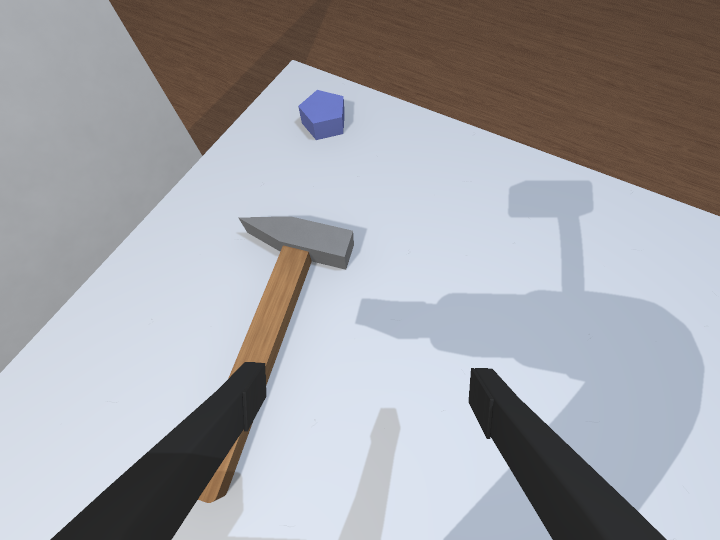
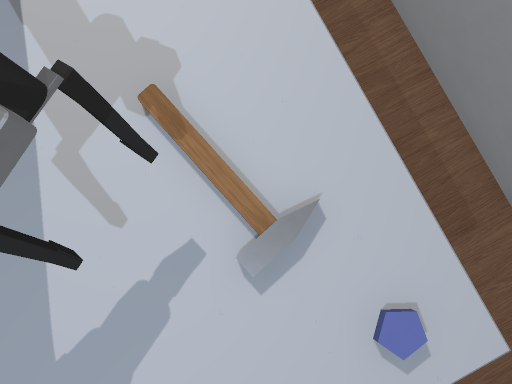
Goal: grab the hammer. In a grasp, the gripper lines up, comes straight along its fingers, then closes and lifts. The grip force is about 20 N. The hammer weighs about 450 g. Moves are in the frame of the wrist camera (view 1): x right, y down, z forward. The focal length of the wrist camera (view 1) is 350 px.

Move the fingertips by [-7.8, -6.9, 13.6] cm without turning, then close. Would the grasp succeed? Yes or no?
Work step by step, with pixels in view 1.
Open fingertips: [218, 250] and [329, 252]
Their height above the table: 1.5 cm
Way in: a finger hits the hammer at [339, 255].
Answer: No

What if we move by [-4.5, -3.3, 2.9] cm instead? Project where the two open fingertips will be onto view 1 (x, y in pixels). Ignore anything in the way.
[200, 304] and [371, 308]

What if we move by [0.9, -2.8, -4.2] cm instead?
[259, 338] and [531, 344]

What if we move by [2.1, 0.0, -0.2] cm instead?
[309, 380] and [515, 386]

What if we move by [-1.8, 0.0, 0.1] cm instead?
[228, 379] and [430, 384]

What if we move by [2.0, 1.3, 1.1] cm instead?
[312, 399] and [503, 404]

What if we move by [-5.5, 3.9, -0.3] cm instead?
[147, 464] and [352, 470]

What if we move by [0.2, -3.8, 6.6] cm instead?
[295, 291] and [441, 294]

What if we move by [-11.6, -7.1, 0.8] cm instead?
[37, 231] and [227, 234]
